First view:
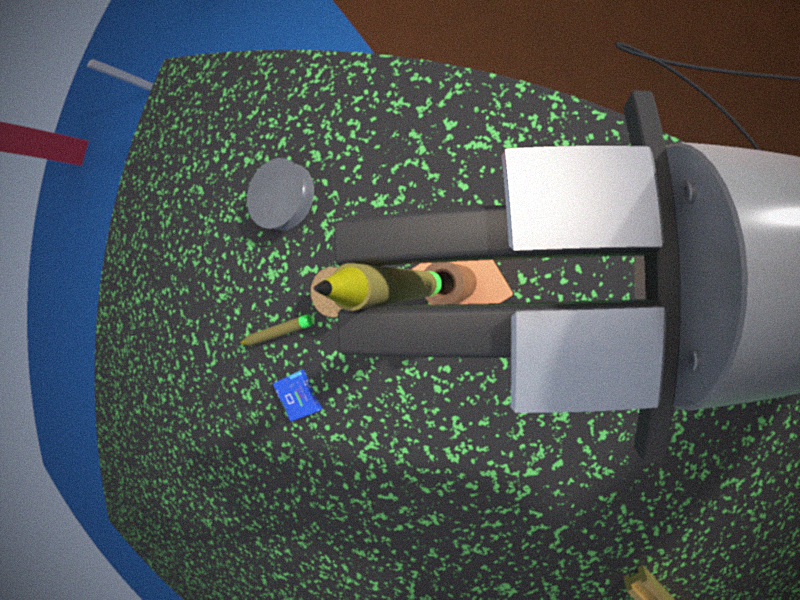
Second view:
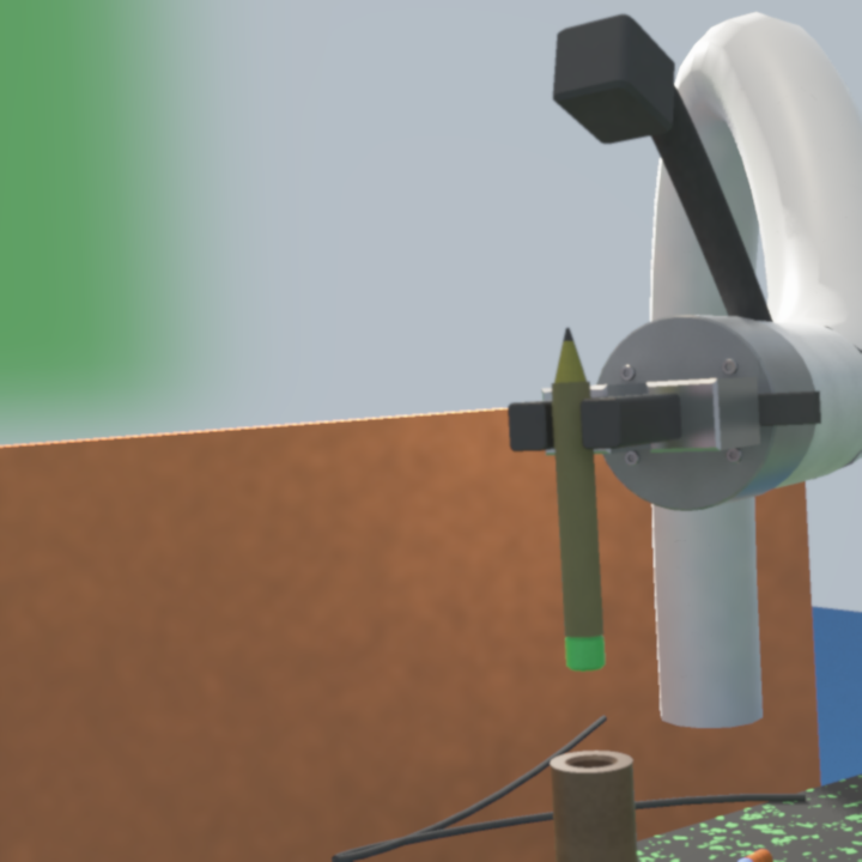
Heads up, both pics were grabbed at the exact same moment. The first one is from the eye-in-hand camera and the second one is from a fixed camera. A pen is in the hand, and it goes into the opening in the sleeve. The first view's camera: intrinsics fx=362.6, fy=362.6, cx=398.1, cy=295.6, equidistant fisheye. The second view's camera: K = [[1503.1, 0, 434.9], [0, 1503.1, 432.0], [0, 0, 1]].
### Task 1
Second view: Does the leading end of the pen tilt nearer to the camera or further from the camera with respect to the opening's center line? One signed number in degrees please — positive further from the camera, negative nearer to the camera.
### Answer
-1

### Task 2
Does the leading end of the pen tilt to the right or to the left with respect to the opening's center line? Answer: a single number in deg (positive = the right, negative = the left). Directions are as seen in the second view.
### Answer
0

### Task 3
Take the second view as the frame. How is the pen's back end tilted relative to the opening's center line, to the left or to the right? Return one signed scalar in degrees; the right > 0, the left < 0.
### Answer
0

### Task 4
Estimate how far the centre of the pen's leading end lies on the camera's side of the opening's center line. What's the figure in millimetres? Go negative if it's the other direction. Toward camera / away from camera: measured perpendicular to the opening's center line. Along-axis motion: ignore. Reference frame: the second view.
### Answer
0.0

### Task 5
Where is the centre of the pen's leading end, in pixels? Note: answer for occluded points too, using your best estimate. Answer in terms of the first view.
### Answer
[429, 283]

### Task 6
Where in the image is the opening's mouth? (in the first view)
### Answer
[441, 283]

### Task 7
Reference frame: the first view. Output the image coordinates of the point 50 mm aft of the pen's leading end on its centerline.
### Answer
[390, 285]

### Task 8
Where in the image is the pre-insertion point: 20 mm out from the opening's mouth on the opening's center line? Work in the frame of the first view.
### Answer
[432, 283]

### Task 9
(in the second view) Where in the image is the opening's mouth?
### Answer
[591, 761]

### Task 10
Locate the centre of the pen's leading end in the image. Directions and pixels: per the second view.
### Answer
[586, 668]

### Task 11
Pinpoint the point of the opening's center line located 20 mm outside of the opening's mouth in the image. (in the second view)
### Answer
[587, 688]

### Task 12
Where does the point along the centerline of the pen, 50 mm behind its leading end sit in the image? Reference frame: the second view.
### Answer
[576, 484]

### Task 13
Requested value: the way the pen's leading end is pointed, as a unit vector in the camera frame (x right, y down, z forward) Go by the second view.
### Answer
[0.06, 1.00, 0.02]

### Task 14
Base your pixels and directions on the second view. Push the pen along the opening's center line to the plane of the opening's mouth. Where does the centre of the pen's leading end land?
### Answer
[591, 761]

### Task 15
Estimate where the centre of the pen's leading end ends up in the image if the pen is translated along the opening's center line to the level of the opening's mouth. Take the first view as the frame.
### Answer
[441, 283]
